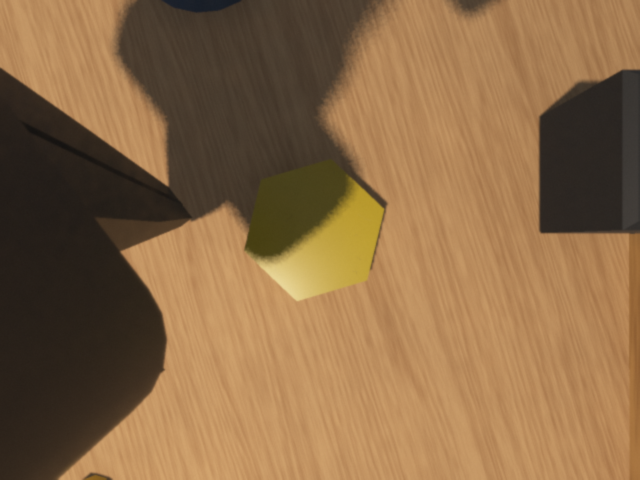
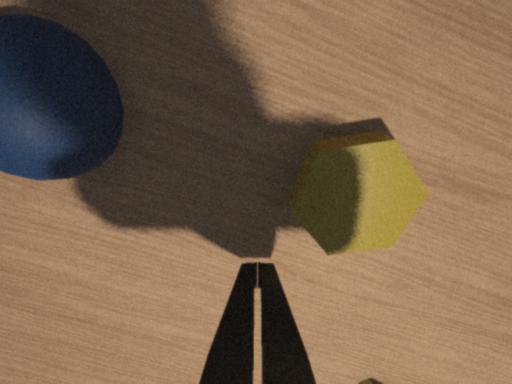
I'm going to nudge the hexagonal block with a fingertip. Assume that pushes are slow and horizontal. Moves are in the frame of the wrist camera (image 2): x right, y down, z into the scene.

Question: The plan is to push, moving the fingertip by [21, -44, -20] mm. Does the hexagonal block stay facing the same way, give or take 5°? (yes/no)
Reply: no
